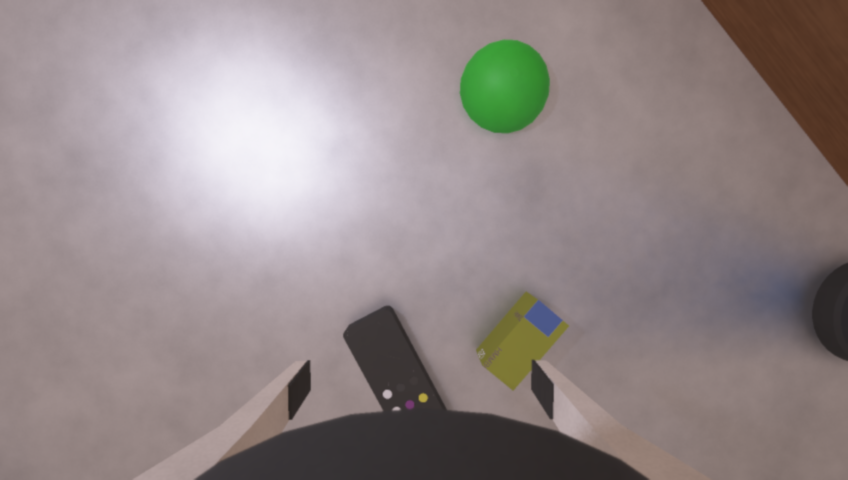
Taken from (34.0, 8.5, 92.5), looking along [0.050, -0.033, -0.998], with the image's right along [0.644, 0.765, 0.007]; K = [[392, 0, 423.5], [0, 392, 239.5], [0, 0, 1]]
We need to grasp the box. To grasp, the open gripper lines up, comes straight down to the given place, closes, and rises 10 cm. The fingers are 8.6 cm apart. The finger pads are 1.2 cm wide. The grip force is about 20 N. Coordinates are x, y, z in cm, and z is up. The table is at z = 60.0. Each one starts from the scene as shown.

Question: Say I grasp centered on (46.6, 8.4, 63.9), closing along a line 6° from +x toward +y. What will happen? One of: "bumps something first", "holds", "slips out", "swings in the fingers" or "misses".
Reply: misses

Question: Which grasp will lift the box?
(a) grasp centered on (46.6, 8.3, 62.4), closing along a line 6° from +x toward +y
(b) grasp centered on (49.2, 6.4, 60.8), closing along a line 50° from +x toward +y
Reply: (a)

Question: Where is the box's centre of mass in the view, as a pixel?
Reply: (519, 338)

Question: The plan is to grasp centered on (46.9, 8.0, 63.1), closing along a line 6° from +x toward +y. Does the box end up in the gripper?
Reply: Yes.

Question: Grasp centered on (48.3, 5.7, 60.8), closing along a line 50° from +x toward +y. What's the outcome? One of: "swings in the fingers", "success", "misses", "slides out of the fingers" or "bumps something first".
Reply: slides out of the fingers

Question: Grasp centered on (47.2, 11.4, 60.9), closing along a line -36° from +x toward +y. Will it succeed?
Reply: No.

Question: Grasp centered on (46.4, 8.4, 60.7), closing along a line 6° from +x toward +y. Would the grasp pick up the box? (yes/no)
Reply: yes

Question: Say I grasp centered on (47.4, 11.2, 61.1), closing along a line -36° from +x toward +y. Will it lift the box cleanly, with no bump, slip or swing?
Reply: No.
